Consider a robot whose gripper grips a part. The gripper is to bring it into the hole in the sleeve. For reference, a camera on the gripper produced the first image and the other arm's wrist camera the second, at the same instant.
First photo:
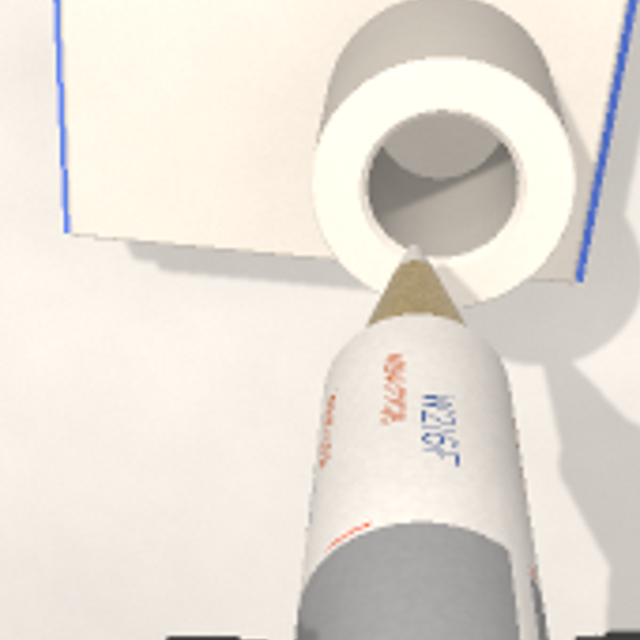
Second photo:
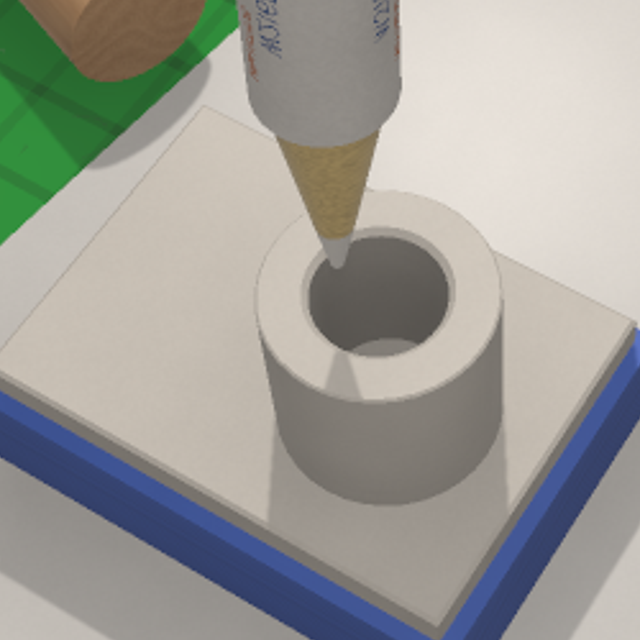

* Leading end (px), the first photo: (414, 251)
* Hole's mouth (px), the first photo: (442, 191)
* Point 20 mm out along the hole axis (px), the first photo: (445, 254)
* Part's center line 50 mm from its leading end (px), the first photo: (417, 455)
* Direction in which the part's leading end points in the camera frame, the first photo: [0.02, -0.50, 0.87]
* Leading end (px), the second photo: (337, 262)
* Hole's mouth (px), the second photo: (378, 291)
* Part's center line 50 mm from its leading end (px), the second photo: (320, 28)
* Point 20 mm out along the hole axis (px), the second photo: (370, 214)
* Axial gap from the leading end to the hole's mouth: 10.8 mm
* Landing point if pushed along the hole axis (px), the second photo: (342, 303)
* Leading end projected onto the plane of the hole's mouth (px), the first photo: (414, 217)

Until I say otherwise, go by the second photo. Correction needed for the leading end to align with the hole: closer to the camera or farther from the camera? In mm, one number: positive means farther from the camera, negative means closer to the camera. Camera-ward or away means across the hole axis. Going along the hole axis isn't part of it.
+1.2

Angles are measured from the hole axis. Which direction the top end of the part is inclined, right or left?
It is inclined to the right.

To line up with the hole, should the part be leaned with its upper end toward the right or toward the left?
Its upper end should be leaned toward the left.

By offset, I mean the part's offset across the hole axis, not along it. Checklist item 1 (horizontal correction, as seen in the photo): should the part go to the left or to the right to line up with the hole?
Right

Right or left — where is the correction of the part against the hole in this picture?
Right

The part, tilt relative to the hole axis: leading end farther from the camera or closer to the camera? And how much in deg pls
Closer, 1.4°
